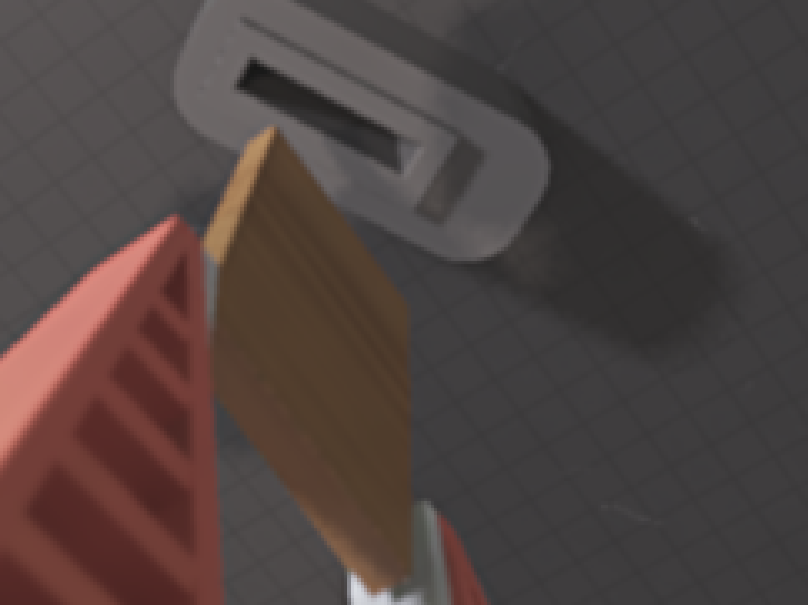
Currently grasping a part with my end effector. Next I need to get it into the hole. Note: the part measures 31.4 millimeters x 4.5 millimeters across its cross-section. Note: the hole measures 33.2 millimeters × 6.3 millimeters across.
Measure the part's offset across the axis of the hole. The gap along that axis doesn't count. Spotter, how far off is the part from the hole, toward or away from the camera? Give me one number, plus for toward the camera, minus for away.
+1 mm
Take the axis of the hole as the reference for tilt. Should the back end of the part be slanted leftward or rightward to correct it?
It should be slanted rightward.
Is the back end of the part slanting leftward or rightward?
It slants leftward.
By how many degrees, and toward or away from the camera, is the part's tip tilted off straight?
5 degrees, away from the camera.
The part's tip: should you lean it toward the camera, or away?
toward
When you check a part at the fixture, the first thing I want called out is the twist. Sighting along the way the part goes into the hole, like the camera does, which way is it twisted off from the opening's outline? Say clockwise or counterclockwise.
clockwise
